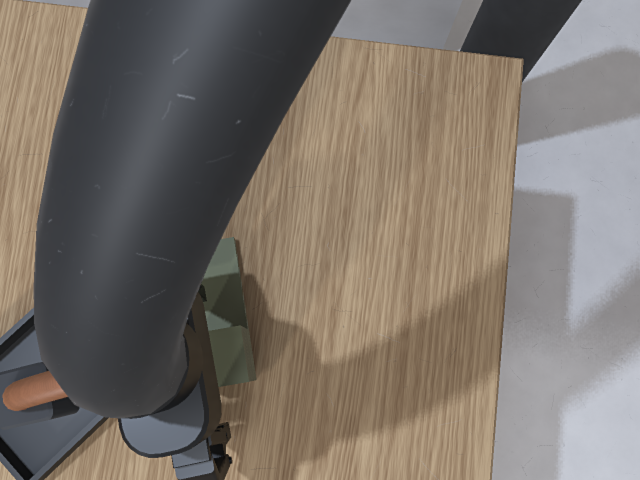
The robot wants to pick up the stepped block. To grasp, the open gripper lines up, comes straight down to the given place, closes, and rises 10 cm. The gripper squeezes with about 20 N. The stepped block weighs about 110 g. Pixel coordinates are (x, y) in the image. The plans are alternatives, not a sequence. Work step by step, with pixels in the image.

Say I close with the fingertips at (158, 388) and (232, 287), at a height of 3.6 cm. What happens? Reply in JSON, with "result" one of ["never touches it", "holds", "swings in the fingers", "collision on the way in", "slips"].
Way in: clear.
The fingers overlap it by 2.7 cm from their tips.
They meet a corner or a slope.
That's too steep for friction to hold.
Answer: {"result": "slips"}

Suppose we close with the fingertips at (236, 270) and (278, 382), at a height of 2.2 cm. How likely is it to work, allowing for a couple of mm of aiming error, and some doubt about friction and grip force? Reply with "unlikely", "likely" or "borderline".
Way in: clear.
The fingers overlap it by 3.9 cm from their tips.
They meet a corner or a slope.
That's too steep for friction to hold.
Answer: unlikely

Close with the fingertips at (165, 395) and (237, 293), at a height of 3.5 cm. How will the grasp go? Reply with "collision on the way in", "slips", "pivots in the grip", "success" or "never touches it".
Way in: clear.
The fingers overlap it by 2.8 cm from their tips.
They meet a corner or a slope.
That's too steep for friction to hold.
Answer: slips

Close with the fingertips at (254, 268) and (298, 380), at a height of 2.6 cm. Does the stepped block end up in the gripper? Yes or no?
Way in: clear.
Between the pads: nothing. They close 1.3 cm to the side of it.
Answer: No

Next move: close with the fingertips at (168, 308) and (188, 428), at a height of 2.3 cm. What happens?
Way in: clear.
Between the pads: nothing. They close 0.5 cm to the side of it.
Answer: The fingers miss it, and close on air.
